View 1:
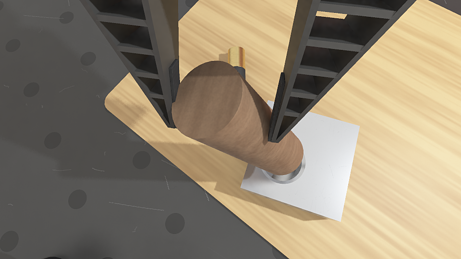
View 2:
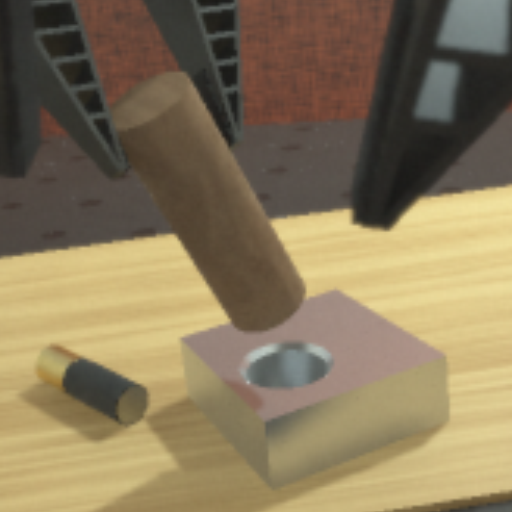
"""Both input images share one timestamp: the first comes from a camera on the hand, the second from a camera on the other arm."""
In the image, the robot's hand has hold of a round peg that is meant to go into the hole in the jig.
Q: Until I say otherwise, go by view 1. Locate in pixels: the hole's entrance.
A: (282, 160)
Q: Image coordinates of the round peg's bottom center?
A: (280, 152)
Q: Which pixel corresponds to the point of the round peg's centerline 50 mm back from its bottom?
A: (242, 125)
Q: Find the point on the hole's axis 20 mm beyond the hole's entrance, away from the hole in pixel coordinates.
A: (287, 155)
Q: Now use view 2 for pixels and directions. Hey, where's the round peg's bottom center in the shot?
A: (267, 301)
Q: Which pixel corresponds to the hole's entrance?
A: (286, 364)
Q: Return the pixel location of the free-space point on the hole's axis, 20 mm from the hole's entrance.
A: (280, 306)
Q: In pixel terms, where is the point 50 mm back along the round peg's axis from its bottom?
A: (192, 177)
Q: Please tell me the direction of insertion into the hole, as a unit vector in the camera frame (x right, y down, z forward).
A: [0.12, 0.95, 0.28]
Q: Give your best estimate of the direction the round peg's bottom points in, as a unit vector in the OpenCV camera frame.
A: [0.44, 0.75, 0.49]
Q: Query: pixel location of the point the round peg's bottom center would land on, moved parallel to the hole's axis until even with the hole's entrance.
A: (274, 369)
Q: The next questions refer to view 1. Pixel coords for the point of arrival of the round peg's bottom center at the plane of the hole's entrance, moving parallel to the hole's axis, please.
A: (275, 159)
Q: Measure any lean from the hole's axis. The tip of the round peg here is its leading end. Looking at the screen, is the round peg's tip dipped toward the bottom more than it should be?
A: Yes
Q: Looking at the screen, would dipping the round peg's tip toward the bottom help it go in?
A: No
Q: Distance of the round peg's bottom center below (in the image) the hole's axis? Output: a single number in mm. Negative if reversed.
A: -1
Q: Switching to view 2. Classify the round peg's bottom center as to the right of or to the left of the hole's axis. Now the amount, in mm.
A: left, 4 mm
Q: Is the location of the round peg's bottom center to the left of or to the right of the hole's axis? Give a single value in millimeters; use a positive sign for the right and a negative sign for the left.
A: -4
